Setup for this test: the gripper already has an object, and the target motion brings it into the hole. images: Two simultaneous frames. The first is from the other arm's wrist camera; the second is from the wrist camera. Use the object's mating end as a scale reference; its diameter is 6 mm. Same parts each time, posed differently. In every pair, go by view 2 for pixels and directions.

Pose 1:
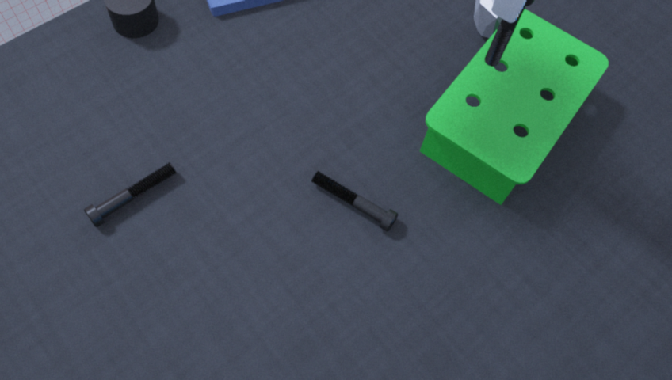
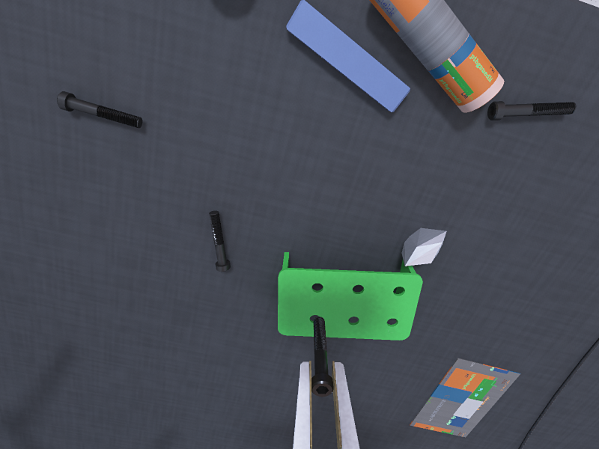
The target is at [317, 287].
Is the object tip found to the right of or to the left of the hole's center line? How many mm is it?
0.0 mm

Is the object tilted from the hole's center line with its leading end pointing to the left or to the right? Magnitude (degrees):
0 degrees

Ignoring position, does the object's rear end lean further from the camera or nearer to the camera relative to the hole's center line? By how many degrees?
0 degrees

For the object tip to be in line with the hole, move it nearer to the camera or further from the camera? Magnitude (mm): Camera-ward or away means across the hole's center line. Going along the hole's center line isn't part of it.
0.0 mm
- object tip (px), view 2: [319, 320]

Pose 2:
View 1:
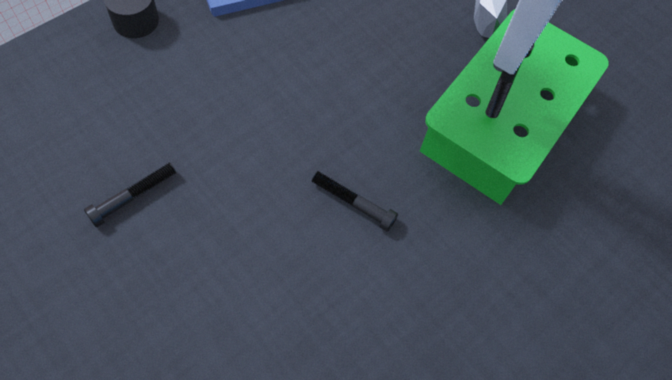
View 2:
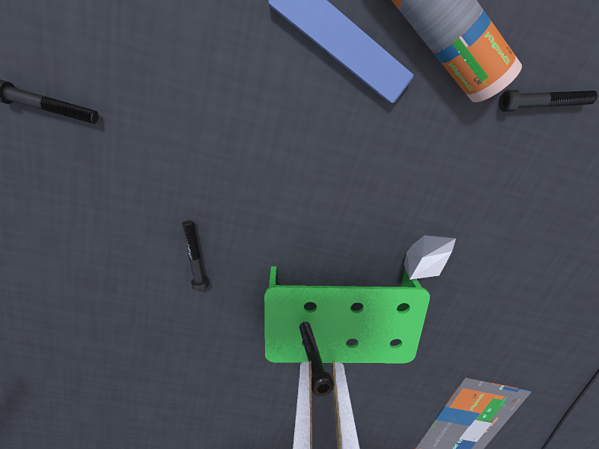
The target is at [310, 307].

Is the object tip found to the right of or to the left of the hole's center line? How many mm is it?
left, 3.6 mm

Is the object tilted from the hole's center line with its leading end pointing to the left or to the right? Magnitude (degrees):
left, 9 degrees

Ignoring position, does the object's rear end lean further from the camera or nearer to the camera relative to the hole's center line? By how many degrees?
nearer, 4 degrees

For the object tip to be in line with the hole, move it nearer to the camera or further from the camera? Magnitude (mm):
nearer, 9.8 mm
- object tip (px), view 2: [304, 326]

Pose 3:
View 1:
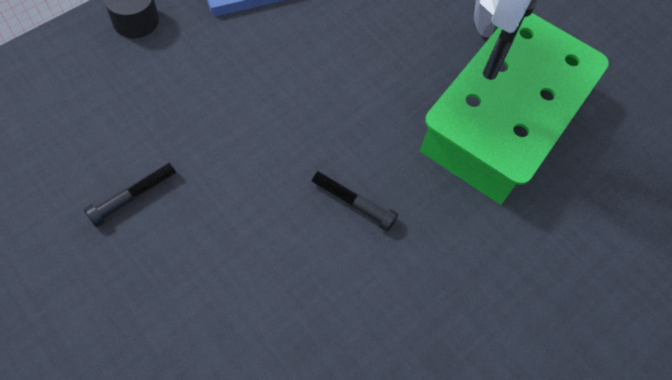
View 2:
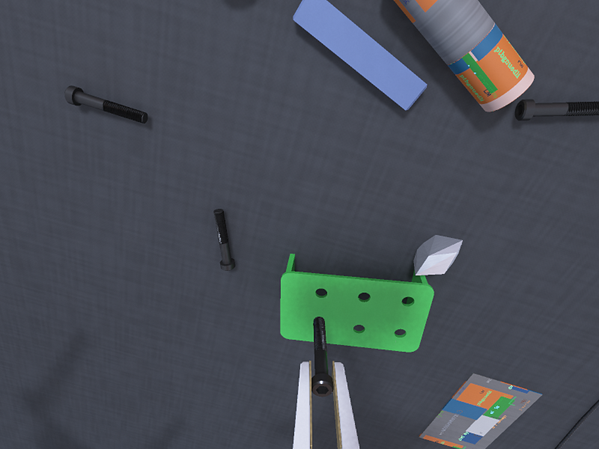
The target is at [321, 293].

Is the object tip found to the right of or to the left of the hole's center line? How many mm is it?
left, 0.1 mm

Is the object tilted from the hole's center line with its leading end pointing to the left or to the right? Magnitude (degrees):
left, 5 degrees

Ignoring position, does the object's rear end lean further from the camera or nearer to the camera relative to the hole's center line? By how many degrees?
nearer, 1 degree

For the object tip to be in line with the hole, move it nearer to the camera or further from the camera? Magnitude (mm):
nearer, 1.7 mm
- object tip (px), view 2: [319, 320]
